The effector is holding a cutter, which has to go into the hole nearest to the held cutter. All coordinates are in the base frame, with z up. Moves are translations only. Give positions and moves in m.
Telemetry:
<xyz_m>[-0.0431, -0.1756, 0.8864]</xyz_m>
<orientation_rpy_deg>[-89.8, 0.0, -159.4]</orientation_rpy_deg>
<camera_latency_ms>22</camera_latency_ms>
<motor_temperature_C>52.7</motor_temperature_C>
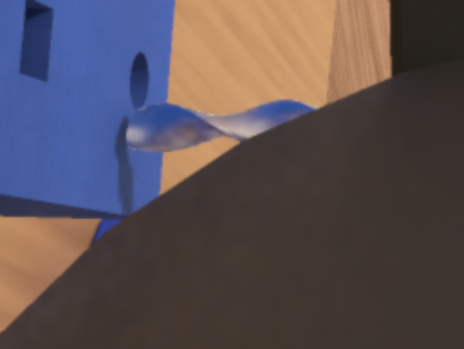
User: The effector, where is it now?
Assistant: [-0.0431, -0.1756, 0.8864]

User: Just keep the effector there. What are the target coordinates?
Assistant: [-0.0431, -0.1756, 0.8864]

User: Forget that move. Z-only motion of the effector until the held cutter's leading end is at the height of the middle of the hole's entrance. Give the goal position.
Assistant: [-0.0431, -0.1756, 0.8852]
